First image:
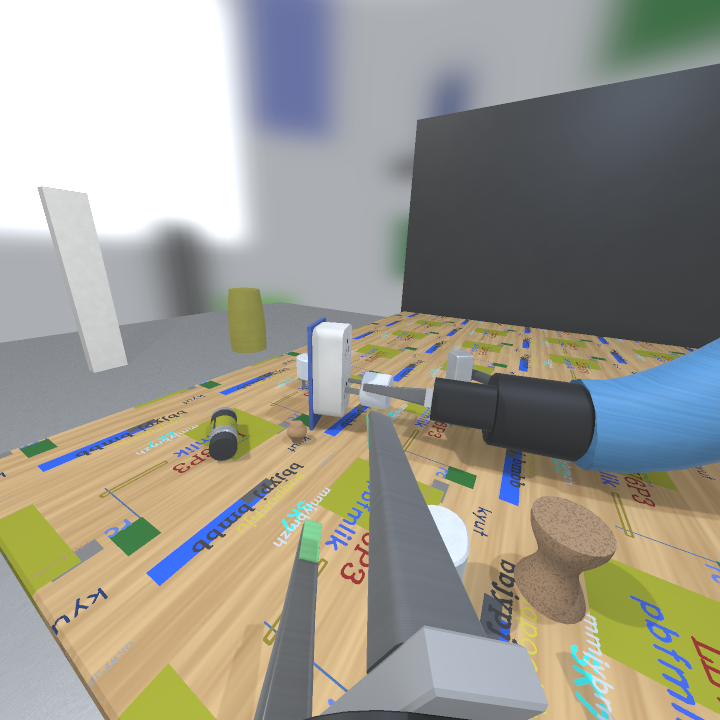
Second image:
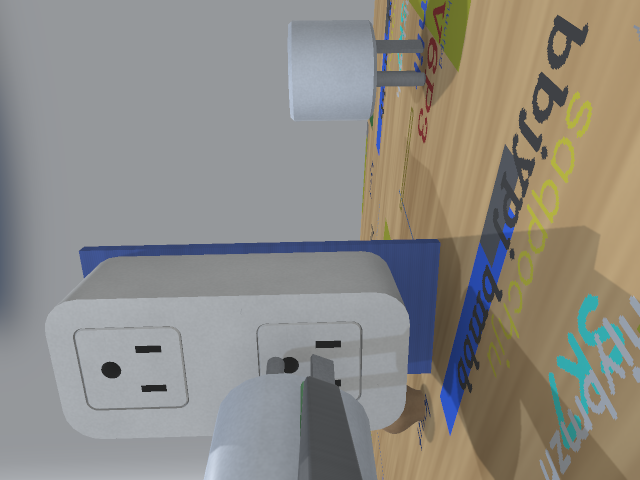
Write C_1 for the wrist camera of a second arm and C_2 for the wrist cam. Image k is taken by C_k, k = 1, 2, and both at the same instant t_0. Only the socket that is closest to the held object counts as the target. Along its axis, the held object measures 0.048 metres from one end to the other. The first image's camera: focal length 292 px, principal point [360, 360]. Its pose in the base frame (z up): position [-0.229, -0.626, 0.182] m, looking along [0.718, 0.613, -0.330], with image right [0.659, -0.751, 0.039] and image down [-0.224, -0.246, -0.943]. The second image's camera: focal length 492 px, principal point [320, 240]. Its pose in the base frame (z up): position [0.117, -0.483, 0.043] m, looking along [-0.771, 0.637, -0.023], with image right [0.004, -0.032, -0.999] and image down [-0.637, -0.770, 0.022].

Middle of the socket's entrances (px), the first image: [346, 388]
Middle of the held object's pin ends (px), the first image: [347, 385]
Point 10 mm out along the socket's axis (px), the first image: [355, 389]
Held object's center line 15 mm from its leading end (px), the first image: [360, 387]
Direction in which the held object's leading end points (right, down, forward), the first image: [-0.95, -0.13, 0.29]
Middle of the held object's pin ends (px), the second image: [295, 368]
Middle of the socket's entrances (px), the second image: [310, 364]
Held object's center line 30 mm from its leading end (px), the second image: [292, 462]
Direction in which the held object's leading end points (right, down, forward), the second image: [-0.02, -0.46, 0.89]
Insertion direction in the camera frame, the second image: [-0.03, -0.33, 0.94]
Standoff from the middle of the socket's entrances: 1.4 mm
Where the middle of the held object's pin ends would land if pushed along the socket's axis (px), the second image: [295, 365]
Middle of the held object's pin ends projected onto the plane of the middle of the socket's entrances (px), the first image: [346, 385]

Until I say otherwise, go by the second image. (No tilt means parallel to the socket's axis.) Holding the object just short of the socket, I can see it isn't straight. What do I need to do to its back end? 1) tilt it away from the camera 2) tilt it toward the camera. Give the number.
2

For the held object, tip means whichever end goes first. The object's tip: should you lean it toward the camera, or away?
away

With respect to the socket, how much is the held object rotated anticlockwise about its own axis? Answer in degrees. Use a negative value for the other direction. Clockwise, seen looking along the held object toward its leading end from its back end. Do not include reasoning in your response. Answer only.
-25

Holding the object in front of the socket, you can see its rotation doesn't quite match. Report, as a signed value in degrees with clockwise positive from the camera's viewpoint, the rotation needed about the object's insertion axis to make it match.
-25 degrees

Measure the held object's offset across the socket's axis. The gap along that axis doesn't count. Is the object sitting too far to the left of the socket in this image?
Yes

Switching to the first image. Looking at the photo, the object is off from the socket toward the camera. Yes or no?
Yes

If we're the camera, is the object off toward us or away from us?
toward us
